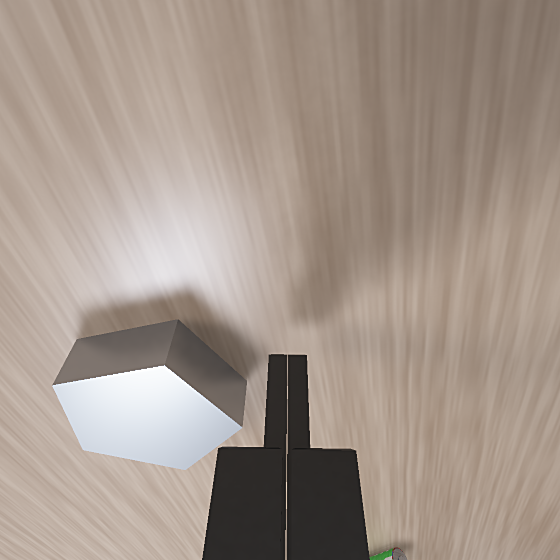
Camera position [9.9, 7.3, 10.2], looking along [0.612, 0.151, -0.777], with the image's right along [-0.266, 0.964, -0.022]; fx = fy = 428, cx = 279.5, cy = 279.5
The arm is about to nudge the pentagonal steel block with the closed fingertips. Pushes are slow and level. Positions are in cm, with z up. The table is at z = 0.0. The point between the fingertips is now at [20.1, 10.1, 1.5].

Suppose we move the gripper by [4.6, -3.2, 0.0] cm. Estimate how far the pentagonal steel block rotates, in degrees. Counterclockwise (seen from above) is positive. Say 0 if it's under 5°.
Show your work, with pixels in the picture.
The push goes from [287, 368] to [170, 429].
In the picture, it goes mostly left.
The center of mass is at [153, 399]. Projected to the push's height, it's at [150, 411].
The push's line passes below the center of mass.
Pushing left, below the center of mass, turns it clockwise.
Answer: -39

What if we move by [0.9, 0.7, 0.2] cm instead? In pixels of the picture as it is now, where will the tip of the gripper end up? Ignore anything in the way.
[300, 394]

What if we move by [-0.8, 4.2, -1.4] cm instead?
[411, 344]
